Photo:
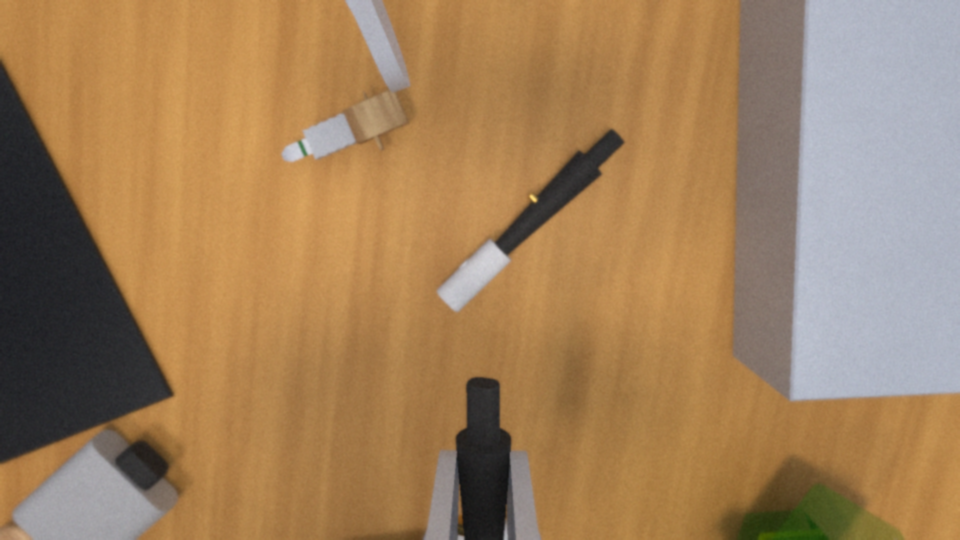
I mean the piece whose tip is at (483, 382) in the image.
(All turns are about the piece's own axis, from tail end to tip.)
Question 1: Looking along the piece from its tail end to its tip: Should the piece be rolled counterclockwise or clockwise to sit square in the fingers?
Clockwise

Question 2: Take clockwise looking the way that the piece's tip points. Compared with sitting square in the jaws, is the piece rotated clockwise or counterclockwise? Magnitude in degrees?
Counterclockwise, 18°

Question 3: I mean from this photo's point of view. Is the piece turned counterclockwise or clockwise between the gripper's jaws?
Clockwise

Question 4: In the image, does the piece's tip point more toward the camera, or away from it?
Toward
